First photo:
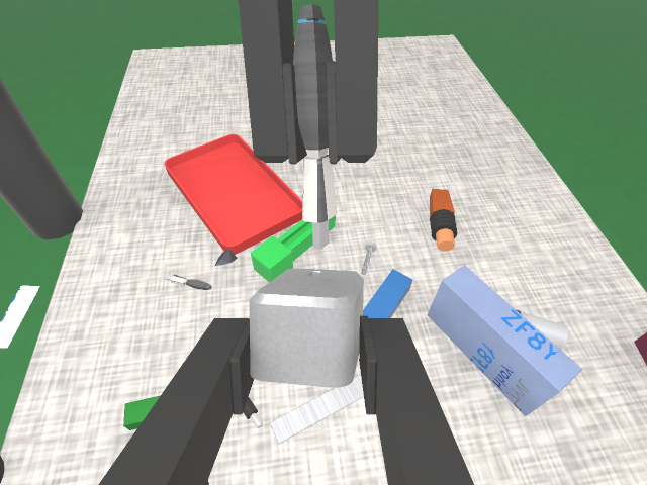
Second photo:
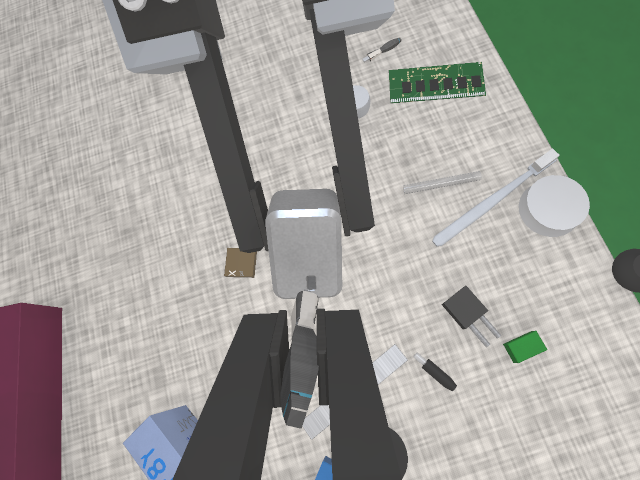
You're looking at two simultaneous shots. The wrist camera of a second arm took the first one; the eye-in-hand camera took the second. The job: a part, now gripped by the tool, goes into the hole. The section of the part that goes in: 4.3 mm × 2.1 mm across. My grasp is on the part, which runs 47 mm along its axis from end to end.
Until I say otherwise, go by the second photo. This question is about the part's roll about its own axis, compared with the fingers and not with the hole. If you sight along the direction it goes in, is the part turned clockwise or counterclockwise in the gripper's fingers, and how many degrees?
Clockwise, 18 degrees
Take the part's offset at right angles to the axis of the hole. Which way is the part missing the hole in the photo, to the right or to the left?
It's missing it to the left.
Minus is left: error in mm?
-1.4 mm
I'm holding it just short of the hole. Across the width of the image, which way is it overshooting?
To the left.
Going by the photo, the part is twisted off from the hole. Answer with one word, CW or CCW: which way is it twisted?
CW
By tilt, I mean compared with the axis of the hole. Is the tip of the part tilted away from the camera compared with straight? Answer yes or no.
yes
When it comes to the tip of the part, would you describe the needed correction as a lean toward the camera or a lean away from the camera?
Toward
